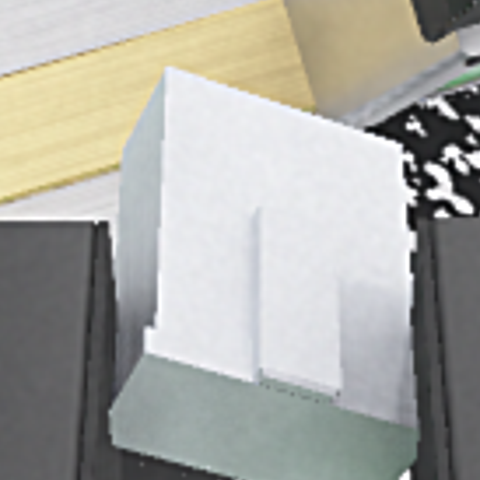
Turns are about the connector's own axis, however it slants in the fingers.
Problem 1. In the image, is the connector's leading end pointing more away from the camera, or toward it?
away
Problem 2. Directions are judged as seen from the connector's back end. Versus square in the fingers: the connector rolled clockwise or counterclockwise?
clockwise
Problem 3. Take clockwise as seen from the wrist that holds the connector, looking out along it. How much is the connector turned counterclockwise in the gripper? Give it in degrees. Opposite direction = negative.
-24.2
